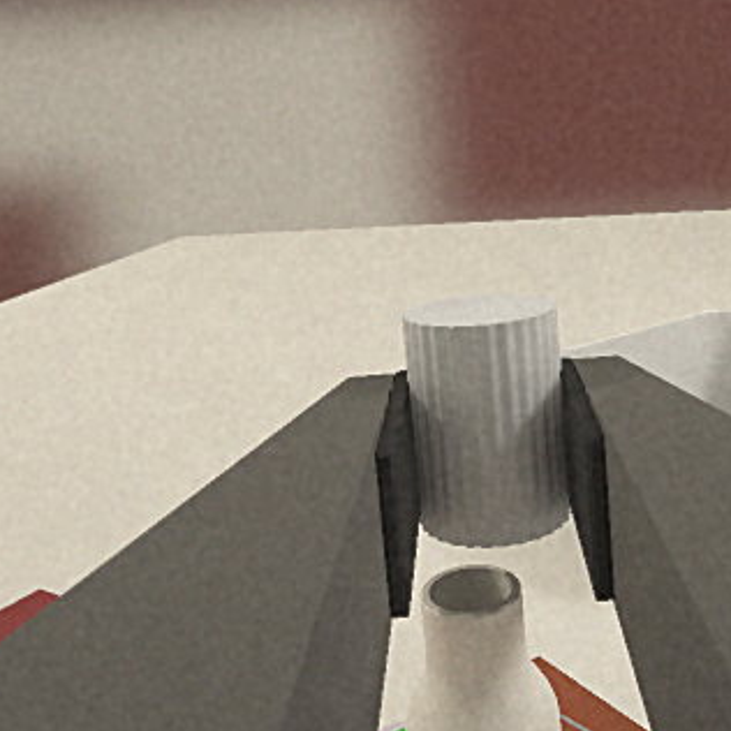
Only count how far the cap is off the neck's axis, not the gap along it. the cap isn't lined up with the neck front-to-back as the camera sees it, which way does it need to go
forward, toward the camera

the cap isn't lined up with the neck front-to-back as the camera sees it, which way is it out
back, away from the camera

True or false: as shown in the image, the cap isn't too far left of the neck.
True

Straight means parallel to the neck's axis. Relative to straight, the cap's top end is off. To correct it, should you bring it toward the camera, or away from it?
toward

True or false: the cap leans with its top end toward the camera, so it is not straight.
False

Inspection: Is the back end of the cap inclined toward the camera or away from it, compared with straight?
The back end is inclined 2.7° away from the camera.
